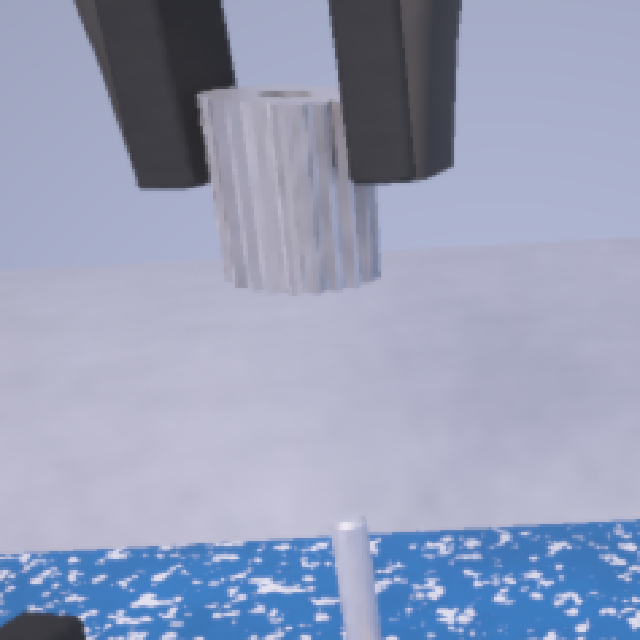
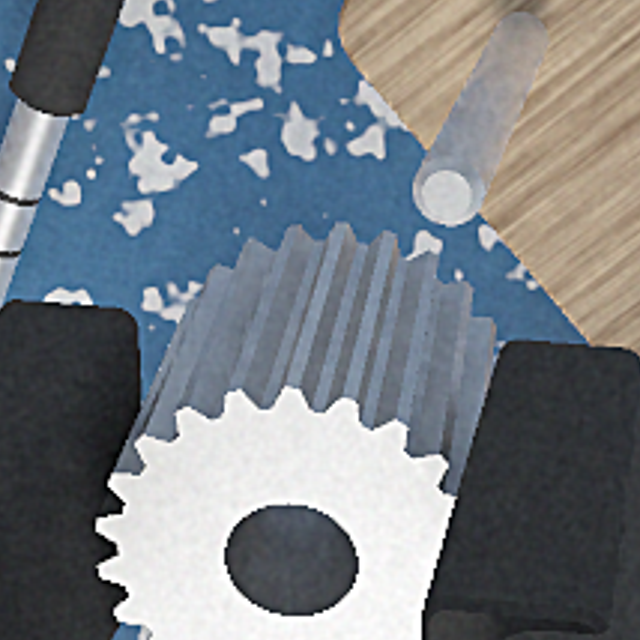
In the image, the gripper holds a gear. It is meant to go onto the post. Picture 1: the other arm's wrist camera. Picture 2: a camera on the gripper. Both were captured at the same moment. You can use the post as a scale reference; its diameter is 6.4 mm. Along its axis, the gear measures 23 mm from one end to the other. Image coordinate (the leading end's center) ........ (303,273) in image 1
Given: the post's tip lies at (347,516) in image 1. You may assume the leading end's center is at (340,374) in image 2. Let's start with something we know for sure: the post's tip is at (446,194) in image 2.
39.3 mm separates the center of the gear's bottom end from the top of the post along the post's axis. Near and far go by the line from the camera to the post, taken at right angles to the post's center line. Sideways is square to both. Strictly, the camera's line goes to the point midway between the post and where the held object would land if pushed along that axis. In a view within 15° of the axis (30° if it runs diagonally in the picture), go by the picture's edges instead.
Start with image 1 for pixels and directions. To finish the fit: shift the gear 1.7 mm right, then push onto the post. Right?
No. Tilt the gear's back end 2° left and 6° away from the camera, pivoting on its leading end. Then make that move, and push it straight on.
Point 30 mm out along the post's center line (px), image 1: (323,336)
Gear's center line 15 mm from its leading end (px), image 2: (310,486)
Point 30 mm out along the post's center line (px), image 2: (386,320)
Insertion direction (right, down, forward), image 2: [0.11, -0.37, 0.92]
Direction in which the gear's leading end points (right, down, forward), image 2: [0.04, -0.45, 0.89]
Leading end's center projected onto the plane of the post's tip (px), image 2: (428,198)
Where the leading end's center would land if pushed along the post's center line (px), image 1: (337,517)

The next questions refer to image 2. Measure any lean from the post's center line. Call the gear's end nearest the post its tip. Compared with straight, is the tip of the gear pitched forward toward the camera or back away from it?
The tip is pitched forward toward the camera.

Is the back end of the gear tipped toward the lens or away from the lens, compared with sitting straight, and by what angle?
Away from the lens, 2°
